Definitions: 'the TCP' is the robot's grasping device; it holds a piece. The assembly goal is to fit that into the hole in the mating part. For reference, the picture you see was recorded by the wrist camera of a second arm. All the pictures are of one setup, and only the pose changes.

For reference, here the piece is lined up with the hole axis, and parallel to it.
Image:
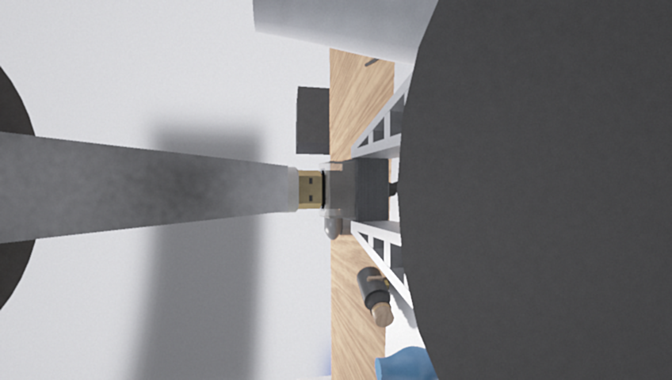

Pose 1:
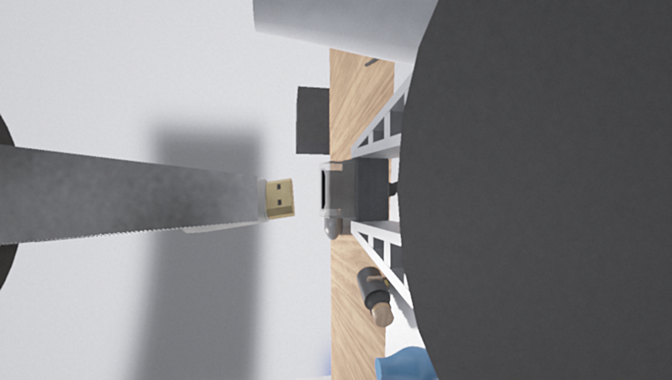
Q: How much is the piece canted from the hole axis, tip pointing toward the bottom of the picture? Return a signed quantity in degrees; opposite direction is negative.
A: -9

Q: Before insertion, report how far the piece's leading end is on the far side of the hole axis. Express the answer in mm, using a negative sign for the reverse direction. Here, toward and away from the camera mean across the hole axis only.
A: -0.5

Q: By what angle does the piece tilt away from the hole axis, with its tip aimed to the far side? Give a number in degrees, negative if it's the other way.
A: -23

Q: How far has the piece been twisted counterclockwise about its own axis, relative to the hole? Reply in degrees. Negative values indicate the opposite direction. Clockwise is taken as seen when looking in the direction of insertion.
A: 30

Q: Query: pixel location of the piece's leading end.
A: (292, 195)

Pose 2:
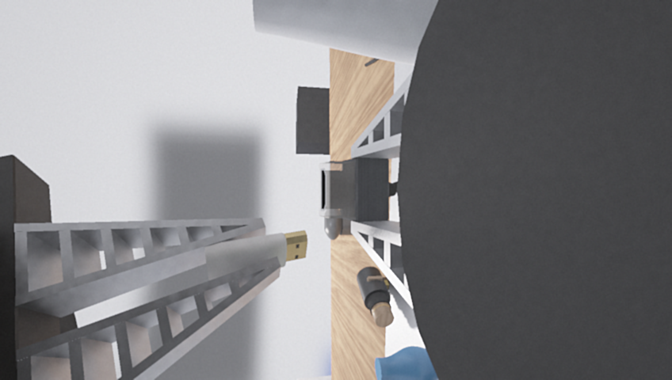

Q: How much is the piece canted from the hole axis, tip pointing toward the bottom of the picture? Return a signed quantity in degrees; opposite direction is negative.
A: -6

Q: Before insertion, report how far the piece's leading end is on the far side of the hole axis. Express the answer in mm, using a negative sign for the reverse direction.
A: 18.7

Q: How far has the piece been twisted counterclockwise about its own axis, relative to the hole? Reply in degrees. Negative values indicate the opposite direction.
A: -35

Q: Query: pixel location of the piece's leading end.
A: (305, 245)

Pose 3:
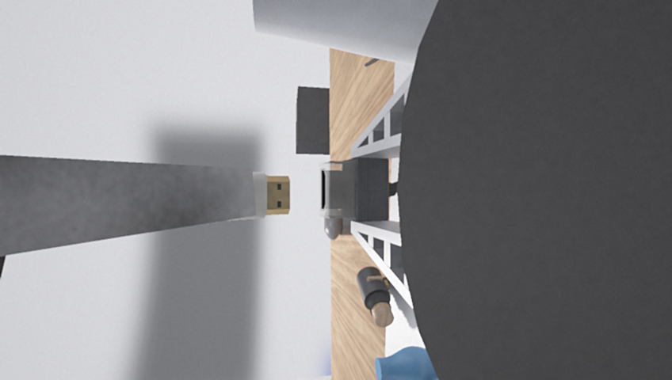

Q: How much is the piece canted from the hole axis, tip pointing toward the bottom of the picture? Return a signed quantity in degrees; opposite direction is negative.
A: 0

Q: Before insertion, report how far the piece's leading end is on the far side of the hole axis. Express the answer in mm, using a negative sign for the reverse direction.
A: 4.2

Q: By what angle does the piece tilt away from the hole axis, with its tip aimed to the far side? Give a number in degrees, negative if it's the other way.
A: 6

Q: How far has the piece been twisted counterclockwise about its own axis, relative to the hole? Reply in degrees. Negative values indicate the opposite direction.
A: -1

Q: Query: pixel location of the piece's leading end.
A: (288, 195)

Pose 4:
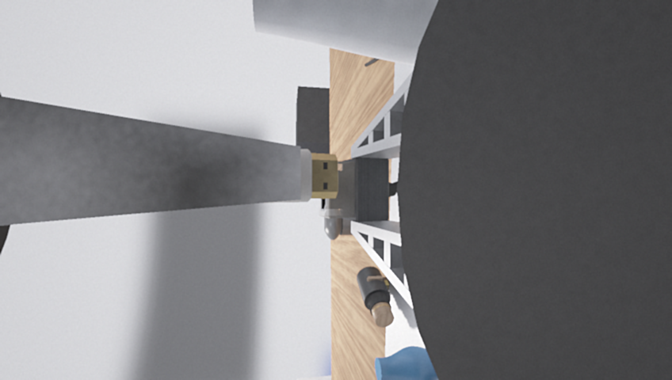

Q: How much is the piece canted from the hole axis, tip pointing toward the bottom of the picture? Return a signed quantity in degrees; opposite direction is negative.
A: 0

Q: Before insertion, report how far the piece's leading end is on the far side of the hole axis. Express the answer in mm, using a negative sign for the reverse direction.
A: -15.5

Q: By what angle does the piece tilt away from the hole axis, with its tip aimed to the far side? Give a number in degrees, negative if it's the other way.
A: 0

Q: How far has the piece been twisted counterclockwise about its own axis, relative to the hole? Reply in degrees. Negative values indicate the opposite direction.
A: 0

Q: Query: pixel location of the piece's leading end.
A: (335, 176)

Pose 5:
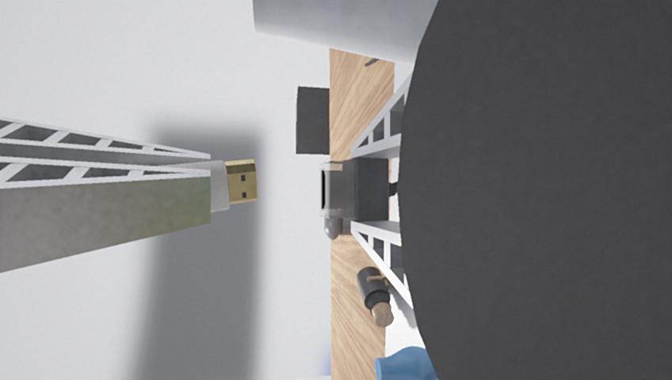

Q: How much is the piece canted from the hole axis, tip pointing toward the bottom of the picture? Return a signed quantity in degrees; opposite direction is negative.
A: -8

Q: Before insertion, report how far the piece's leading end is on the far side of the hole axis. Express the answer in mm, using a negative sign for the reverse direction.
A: -4.3

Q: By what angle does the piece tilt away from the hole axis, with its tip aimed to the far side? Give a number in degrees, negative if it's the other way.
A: 1

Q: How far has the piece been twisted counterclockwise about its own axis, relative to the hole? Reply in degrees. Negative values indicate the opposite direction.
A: -30

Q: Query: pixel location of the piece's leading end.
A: (256, 181)

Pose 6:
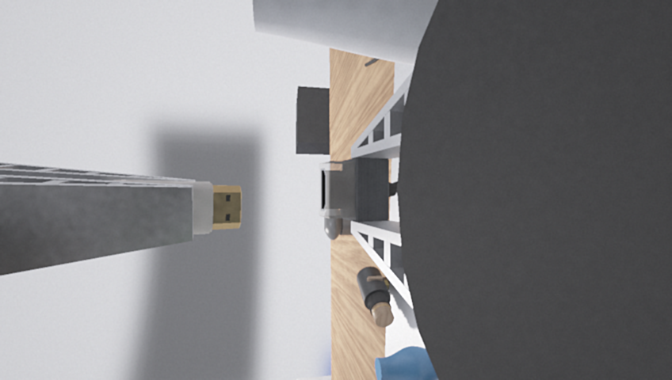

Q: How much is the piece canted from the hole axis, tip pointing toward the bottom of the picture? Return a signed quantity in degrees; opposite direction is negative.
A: 0

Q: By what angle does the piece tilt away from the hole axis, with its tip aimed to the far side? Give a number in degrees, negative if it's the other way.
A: 11

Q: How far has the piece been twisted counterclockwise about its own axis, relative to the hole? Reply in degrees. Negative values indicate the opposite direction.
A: -2

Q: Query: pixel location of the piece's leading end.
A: (239, 206)
